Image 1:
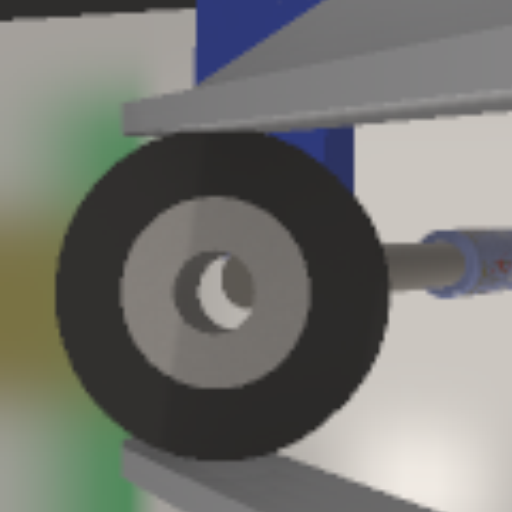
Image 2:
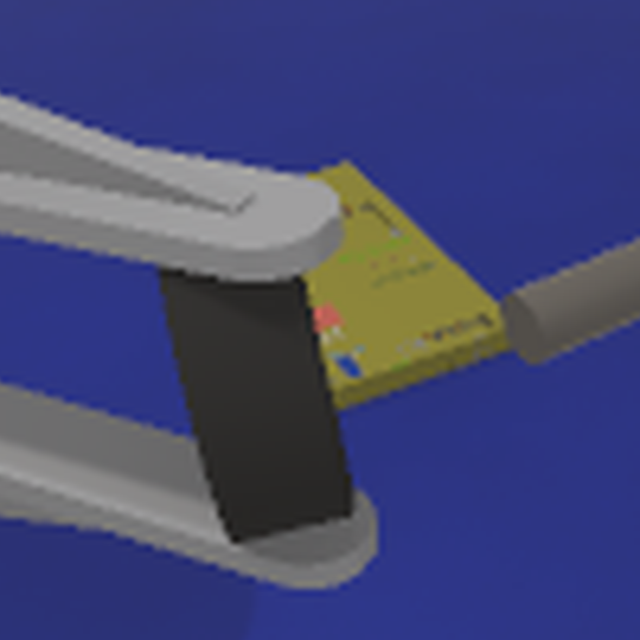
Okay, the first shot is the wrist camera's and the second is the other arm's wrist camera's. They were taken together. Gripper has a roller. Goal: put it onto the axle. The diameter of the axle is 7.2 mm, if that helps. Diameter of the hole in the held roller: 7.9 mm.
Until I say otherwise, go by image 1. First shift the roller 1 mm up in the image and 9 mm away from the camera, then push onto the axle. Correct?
No. Swing the roller's rear end 21.0° away from the camera, pivoting on its leading end. Then make that move, and slide it straight on.
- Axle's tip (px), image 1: (246,279)
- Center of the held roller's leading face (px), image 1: (236,291)
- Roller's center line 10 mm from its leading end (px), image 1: (217,292)
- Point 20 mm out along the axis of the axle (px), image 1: (151,286)
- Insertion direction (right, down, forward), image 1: [0.58, 0.02, 0.82]
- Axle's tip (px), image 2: (522,329)
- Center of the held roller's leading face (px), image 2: (319,351)
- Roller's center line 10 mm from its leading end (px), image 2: (215,376)
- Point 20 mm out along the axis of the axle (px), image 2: (338,409)
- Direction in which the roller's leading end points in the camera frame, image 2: [0.97, -0.24, 0.07]
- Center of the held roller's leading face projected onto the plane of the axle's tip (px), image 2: (470,288)
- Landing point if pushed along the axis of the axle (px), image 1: (312,284)
